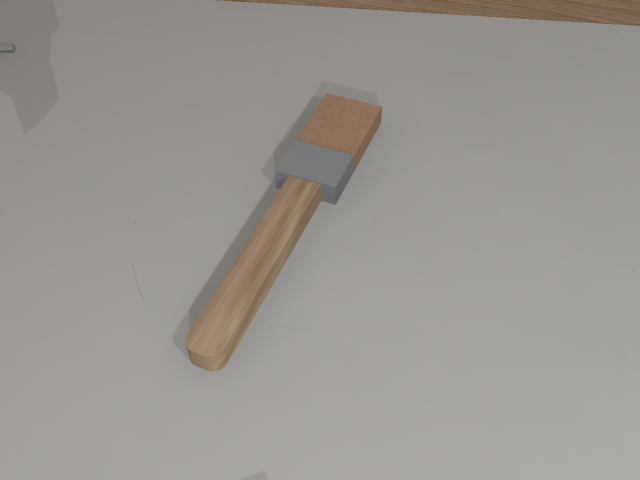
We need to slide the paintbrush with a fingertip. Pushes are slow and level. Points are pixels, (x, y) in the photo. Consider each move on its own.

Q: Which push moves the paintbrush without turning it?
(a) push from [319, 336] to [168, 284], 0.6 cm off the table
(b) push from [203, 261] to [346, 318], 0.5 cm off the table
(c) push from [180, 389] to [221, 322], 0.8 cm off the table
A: (c)
